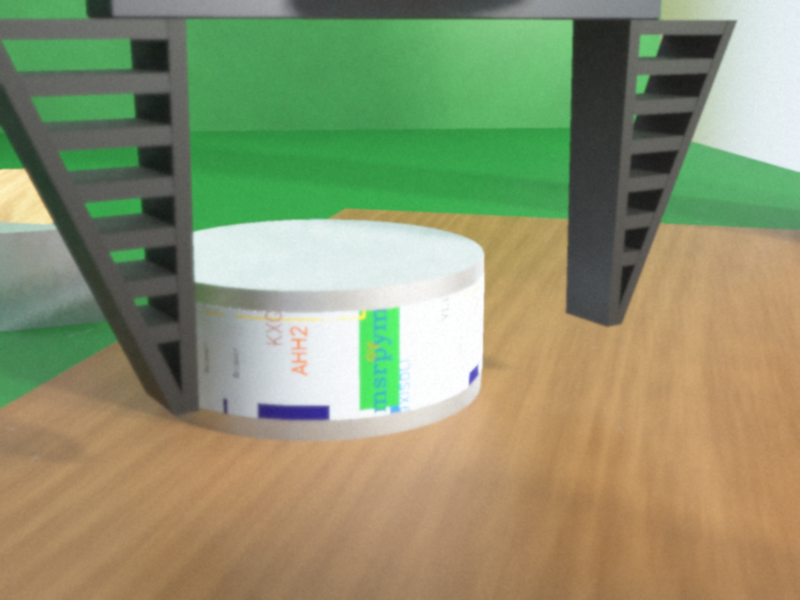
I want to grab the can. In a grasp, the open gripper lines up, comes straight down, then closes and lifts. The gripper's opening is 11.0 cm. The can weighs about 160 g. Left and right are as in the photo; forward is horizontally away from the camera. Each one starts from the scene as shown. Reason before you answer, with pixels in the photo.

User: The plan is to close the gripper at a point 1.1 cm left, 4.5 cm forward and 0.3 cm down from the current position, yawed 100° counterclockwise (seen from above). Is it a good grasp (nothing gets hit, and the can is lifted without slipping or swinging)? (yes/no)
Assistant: Open fingertips: (247, 279) and (523, 360)
Their height above the table: 1.4 cm
Way in: clear.
The fingers overlap it by 2.1 cm from their tips.
Width at the pads: 8.2 cm
Once gripped, the pads press on it about 15° from head-on.
Weight: about 160 g
Center of mass: (318, 315), 1.8 cm horizontally from the middle of where it's gripped
The pads can hold that.
Answer: yes

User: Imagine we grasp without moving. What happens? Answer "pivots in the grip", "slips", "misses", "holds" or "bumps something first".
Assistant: Open fingertips: (183, 399) and (586, 320)
Their height above the table: 1.7 cm
Way in: clear.
The fingers overlap it by 1.8 cm from their tips.
They meet a corner or a slope.
That's too steep for friction to hold.
Answer: slips
